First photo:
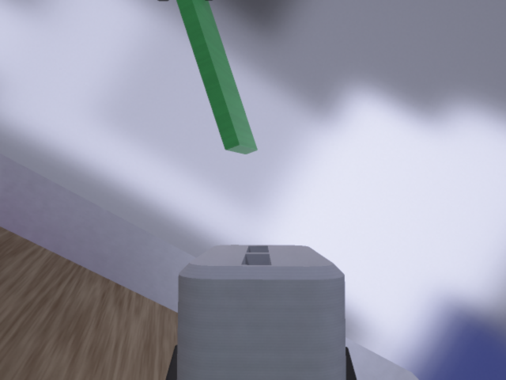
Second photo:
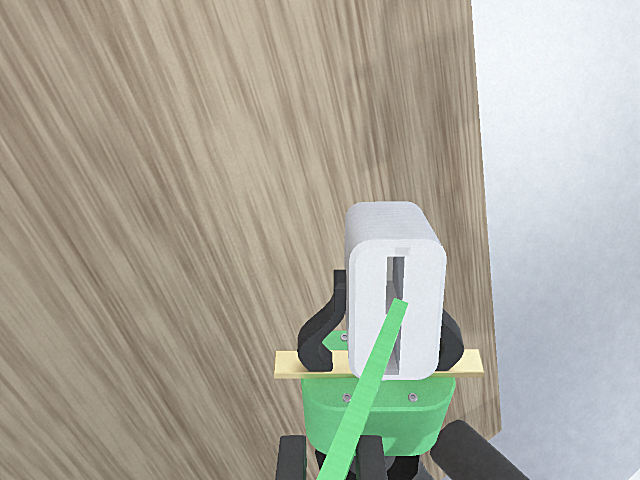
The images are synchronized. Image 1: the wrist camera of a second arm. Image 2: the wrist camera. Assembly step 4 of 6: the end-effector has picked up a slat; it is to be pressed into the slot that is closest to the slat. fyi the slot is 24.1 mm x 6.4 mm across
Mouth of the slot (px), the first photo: [257, 248]
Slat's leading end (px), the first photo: [242, 150]
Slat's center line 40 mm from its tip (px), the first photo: [203, 31]
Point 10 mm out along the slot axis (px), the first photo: [258, 216]
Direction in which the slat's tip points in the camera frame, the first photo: [0.31, 0.95, -0.05]
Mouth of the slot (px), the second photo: [394, 286]
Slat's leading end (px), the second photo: [391, 329]
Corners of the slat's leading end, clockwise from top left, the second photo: [394, 297], [408, 302], [389, 359], [375, 353]
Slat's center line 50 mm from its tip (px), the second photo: [347, 441]
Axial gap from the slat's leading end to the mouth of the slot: 30.6 mm
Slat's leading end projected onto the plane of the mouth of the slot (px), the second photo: [381, 285]
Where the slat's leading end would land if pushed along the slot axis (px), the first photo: [242, 248]
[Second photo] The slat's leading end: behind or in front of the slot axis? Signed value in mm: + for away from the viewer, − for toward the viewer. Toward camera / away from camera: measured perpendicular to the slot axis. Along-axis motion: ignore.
-1.4
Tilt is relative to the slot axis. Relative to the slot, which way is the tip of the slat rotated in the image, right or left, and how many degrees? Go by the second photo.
Right, 18 degrees
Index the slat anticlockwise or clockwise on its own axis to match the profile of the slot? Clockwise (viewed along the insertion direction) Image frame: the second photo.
Anticlockwise
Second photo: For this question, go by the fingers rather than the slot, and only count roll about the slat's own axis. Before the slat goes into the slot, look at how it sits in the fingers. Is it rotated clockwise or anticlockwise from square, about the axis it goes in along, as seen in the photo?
It's rotated clockwise from square.
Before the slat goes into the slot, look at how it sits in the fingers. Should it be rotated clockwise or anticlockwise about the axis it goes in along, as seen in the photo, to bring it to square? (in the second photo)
It should be rotated anticlockwise.
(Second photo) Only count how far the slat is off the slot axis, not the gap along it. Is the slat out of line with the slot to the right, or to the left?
left
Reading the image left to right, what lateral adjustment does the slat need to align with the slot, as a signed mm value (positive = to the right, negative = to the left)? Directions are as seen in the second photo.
+4.6 mm
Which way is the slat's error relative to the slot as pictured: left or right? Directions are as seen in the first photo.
Left
